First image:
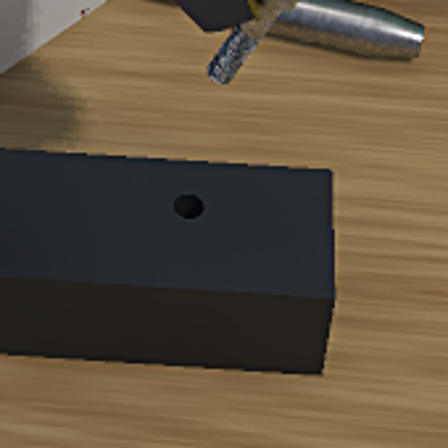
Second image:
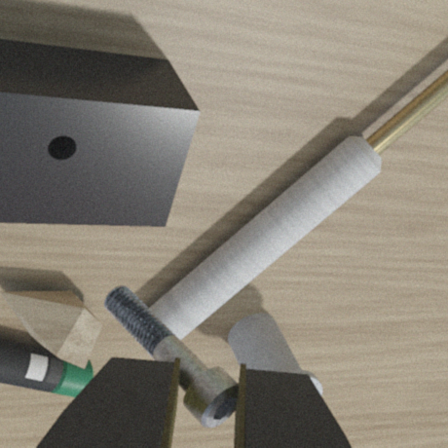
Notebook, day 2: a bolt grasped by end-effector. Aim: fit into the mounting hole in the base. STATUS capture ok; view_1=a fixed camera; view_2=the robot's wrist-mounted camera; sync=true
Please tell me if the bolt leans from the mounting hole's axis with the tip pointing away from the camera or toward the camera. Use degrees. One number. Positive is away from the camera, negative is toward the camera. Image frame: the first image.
-5

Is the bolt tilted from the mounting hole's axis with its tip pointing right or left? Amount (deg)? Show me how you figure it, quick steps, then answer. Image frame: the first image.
Tip at (218, 74)
10 mm back along its center line: (250, 30)
If it were straight, that would be at (224, 27)
The difference has a component of 26.3 px right
At about 7.27 px/mm, that's 26.3 / 7.27 = 3.6 mm
Its back end leans asin(3.6 / 10) = 21° that way, so its tip points left
Answer: Left, 21°

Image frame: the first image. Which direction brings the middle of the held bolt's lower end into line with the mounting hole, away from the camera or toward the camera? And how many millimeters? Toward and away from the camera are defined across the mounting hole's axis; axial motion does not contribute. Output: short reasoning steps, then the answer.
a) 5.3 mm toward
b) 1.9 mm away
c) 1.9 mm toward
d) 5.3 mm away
The first image: tip at (218, 74), mounting hole at (188, 206)
The second image: tip at (115, 296), mounting hole at (62, 148)
Let g be the gap along the axis, d the offset away from the first image's camera, and s the offset to the right in the first image
s ≈ 1.8 mm
In the first image it looks 18.8 mm out along the axis: 0.63 g + 0.78 d = 18.8
In the second image it looks 20.2 mm out along the axis: 0.56 g - 0.72 d + 0.41 s = 20.2
Solving: g = 32.3 mm, d = -1.9 mm
Answer: b
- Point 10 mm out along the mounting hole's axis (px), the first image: (194, 163)
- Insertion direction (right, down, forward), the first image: [-0.02, 0.71, 0.71]
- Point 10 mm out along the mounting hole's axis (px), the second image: (74, 184)
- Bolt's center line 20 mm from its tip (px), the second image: (215, 399)
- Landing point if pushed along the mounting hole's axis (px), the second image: (70, 159)
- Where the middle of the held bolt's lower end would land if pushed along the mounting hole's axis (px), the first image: (199, 218)

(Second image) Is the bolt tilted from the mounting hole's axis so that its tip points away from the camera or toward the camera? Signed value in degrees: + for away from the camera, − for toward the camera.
-7

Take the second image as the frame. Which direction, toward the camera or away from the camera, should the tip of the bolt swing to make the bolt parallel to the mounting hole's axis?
Away
